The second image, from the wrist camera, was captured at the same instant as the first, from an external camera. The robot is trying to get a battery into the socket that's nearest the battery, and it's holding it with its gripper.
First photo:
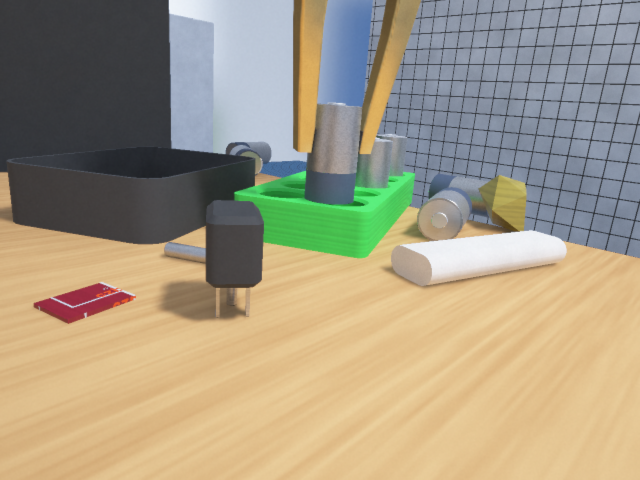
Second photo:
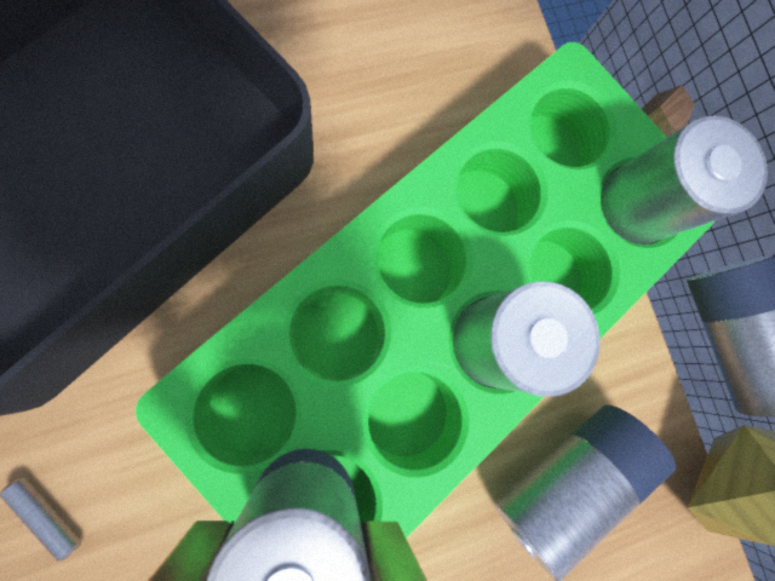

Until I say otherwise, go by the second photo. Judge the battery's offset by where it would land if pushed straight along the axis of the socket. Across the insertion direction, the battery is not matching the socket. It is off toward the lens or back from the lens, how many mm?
Toward the lens, 3 mm.
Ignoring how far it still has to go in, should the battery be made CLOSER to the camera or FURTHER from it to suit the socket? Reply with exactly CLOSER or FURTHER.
FURTHER
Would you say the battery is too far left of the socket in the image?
Yes
